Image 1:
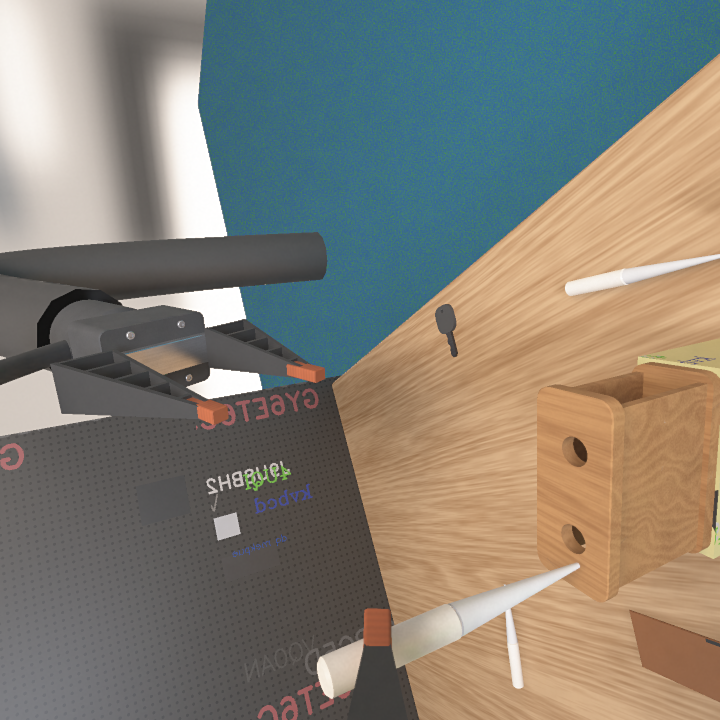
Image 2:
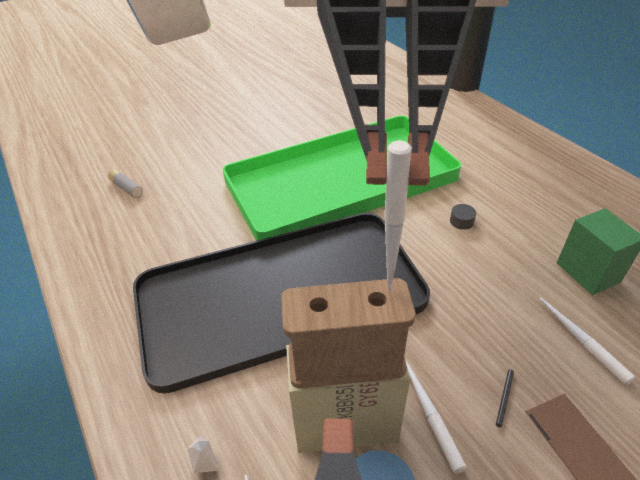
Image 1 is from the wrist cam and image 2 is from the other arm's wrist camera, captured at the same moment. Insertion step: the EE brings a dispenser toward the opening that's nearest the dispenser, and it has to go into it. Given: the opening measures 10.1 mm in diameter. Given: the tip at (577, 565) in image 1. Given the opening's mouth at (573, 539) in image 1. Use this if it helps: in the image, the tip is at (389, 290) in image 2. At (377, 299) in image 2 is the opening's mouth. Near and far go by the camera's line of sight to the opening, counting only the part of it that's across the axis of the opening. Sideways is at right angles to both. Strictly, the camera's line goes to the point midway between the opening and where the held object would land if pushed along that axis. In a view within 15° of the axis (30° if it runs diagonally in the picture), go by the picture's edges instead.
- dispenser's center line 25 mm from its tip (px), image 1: (521, 590)
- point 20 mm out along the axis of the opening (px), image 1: (529, 557)
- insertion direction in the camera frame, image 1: [0.89, -0.15, 0.42]
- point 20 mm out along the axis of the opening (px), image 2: (379, 274)
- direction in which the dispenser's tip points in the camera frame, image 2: [0.05, 0.72, 0.70]
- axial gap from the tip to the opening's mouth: 2.0 mm
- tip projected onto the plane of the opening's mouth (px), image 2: (389, 292)
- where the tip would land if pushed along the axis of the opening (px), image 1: (581, 563)
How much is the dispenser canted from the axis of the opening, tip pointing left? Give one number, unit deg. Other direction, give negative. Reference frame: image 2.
-1
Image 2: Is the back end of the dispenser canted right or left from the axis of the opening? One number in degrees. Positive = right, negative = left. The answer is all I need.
-1
